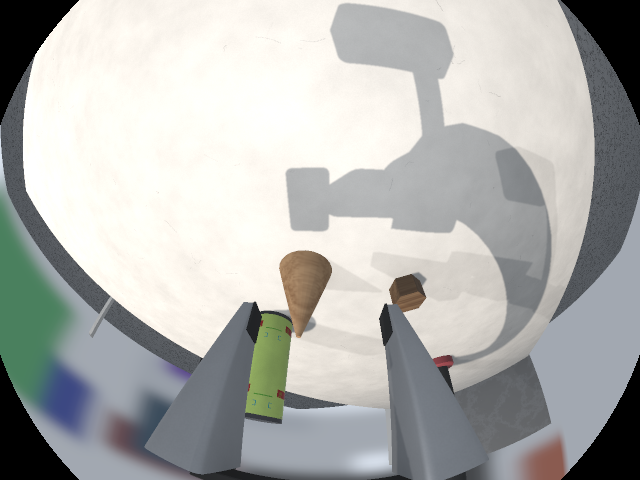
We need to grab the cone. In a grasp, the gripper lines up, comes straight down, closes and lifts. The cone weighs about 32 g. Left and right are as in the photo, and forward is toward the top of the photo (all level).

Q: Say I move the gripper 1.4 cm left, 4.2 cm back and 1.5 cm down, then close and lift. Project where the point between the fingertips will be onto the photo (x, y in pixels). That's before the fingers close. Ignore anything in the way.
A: (302, 325)

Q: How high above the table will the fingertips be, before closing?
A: 6.4 cm

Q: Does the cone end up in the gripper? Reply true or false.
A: true

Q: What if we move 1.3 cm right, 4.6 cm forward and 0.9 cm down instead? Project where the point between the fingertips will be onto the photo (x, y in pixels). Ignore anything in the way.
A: (349, 235)

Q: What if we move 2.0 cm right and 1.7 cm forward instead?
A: (359, 294)
